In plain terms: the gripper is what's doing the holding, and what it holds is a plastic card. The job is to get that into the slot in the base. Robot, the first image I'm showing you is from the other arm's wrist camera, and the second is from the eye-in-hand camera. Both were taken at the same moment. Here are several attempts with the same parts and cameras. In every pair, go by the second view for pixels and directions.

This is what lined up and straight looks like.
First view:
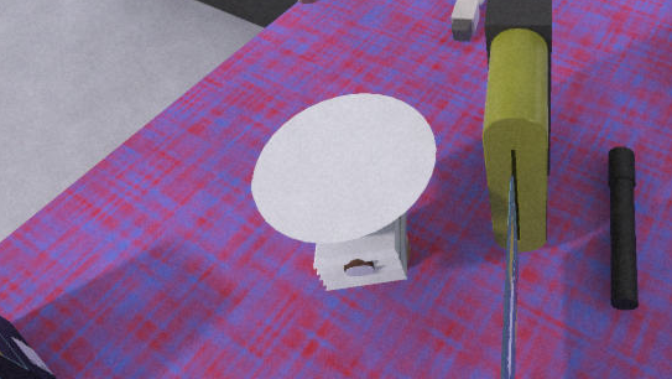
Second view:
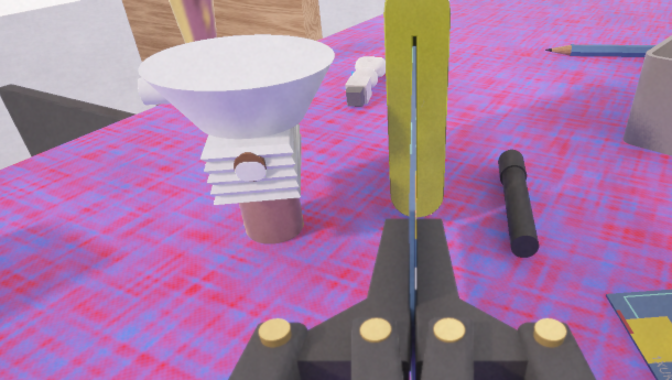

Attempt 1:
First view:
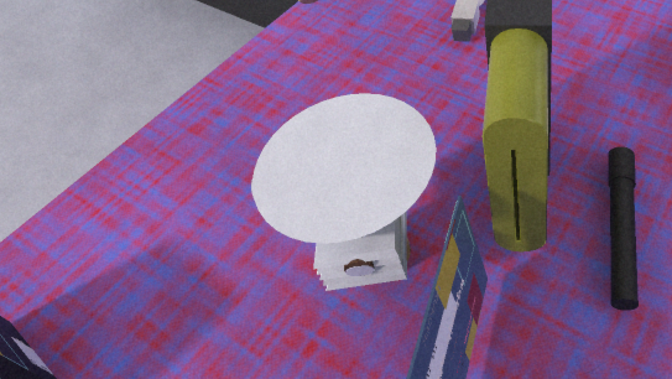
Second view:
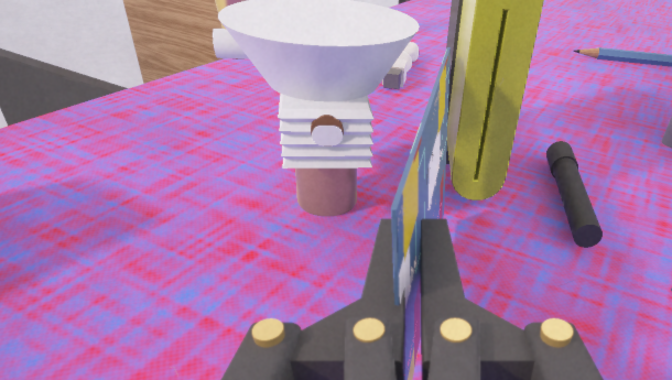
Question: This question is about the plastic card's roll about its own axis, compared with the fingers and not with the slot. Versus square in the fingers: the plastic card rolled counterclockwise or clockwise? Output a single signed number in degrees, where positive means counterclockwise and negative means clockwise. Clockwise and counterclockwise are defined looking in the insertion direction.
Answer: 0.0
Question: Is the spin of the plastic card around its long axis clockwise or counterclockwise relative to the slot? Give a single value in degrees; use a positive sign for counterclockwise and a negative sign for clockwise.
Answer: +4.7
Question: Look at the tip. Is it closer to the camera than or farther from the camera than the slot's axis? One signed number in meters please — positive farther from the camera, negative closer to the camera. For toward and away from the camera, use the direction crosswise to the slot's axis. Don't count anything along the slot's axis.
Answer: +0.003
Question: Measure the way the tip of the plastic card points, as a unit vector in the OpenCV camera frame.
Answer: [0.14, -0.61, 0.78]

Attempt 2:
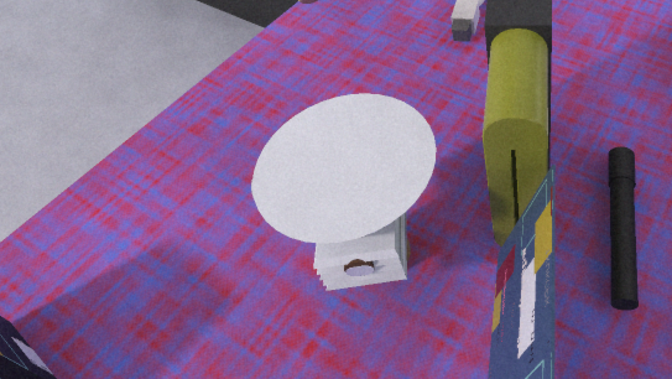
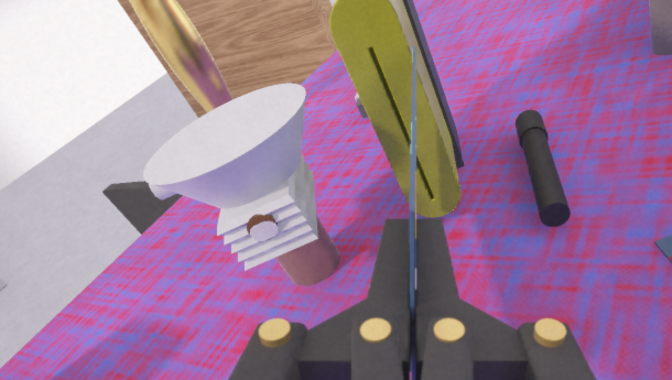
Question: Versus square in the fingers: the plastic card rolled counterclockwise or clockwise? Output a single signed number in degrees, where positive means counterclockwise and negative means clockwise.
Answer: 0.0
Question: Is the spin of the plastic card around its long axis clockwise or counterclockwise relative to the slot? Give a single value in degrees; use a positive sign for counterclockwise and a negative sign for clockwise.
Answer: -20.2
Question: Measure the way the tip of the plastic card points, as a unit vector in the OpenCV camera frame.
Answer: [0.00, -0.62, 0.79]

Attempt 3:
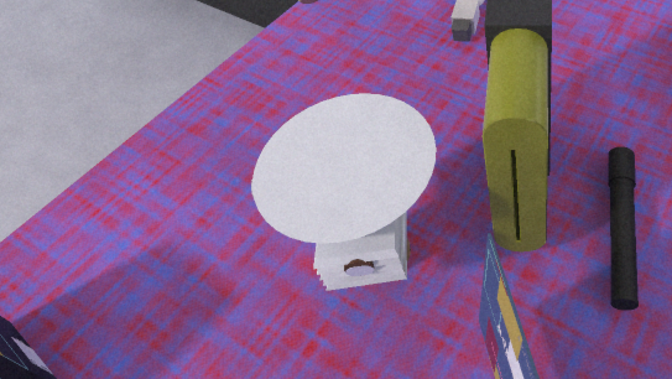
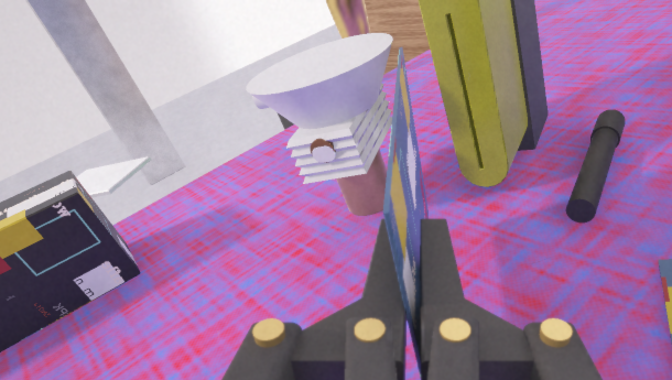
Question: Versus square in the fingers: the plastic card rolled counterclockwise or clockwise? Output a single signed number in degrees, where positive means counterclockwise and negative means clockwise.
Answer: +8.5
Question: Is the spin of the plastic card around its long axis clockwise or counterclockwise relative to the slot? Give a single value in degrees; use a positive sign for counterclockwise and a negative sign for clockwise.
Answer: -7.1
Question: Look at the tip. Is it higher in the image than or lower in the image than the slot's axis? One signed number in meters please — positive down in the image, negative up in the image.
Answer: +0.002
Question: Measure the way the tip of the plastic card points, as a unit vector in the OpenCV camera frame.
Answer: [0.00, -0.62, 0.79]

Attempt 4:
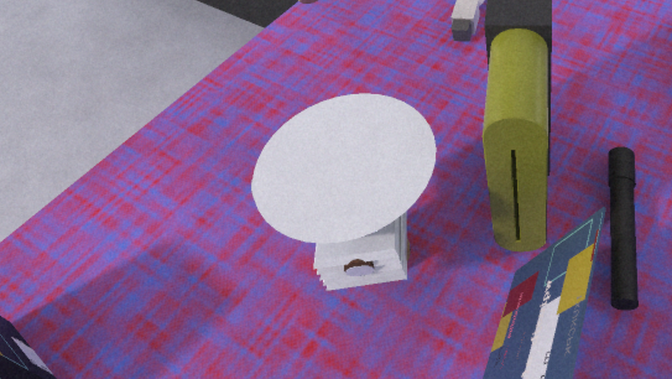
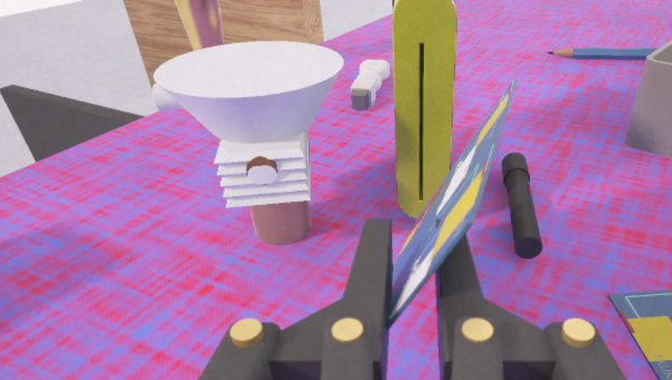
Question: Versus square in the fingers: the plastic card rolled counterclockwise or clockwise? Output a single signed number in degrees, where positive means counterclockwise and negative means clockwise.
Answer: -30.4
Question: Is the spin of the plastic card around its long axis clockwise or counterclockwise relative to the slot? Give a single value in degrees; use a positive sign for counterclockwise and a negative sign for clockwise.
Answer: -29.9
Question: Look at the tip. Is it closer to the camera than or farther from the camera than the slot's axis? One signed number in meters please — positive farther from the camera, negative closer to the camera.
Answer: +0.003
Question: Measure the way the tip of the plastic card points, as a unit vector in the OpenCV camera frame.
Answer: [0.24, -0.54, 0.81]

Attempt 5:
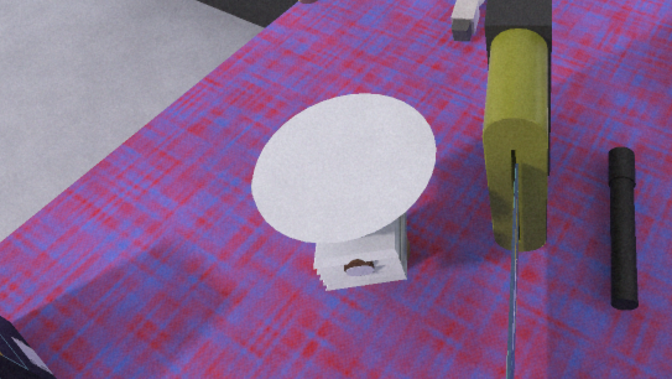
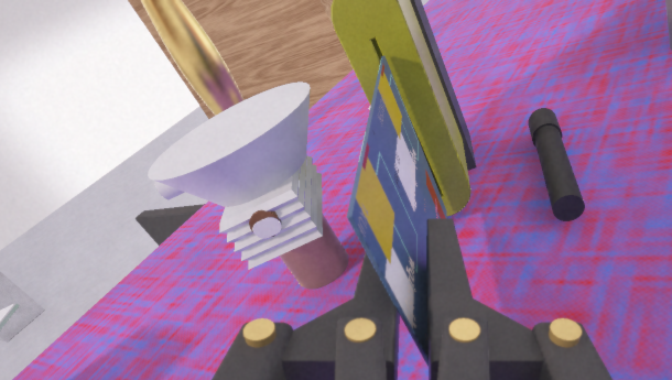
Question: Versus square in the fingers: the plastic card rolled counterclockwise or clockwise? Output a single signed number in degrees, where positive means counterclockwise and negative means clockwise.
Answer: +20.8
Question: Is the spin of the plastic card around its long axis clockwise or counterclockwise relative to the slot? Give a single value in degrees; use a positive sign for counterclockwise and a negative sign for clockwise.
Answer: -1.6
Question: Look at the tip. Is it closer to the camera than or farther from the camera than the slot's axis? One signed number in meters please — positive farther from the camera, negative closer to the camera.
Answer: +0.004
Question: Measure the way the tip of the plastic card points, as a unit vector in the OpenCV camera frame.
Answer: [0.00, -0.60, 0.80]
